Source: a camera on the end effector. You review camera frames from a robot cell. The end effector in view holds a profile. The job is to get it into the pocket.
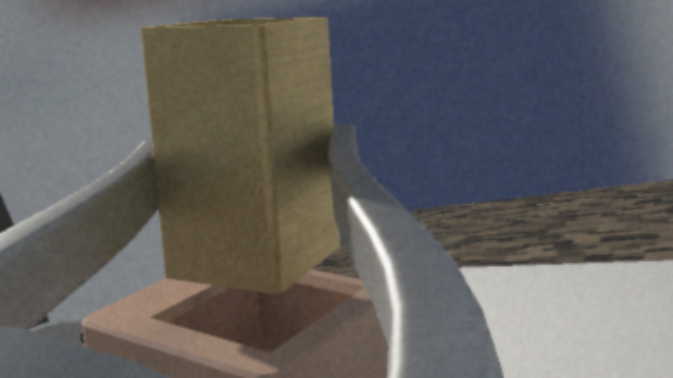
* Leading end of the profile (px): [256, 260]
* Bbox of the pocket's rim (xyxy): [162, 266, 355, 346]
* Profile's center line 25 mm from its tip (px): [248, 154]
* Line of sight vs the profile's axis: 69°
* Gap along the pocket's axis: 10.5 mm
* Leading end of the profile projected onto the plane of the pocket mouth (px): [260, 302]
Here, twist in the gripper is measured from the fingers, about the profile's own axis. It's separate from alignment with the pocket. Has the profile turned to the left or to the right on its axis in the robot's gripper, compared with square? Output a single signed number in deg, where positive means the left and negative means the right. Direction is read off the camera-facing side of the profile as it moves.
24
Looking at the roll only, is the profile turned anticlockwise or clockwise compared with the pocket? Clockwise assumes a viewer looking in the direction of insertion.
Anticlockwise
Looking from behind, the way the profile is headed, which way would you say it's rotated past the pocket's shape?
Counterclockwise.
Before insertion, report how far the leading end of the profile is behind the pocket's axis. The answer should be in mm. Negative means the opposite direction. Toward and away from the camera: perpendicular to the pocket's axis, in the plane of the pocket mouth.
-0.7
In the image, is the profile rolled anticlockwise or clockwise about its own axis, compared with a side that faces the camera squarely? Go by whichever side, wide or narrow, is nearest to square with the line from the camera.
Clockwise
